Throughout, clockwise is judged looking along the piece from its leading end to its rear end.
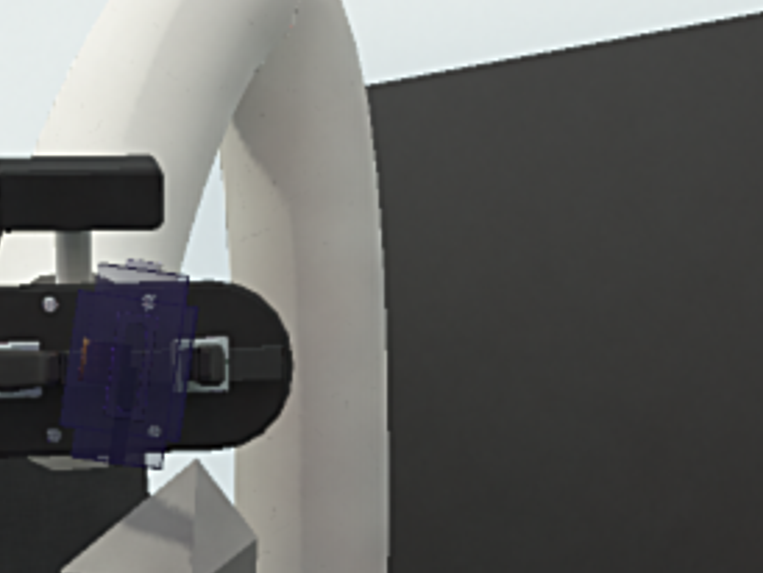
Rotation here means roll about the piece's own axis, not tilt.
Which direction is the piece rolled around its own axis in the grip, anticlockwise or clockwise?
clockwise

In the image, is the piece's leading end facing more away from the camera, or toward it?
toward

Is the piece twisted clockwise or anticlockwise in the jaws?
clockwise
